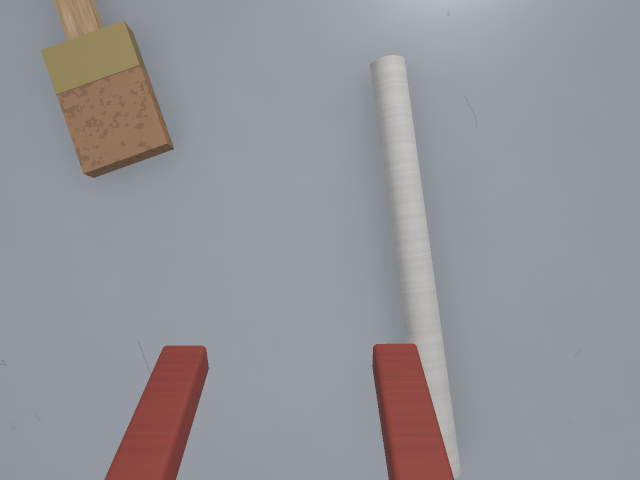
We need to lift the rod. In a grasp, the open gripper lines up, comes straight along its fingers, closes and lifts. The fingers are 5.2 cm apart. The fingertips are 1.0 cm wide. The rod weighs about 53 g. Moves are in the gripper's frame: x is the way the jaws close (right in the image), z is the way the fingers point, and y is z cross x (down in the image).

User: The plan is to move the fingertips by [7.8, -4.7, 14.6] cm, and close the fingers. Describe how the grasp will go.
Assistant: A finger hits the rod on the way in.
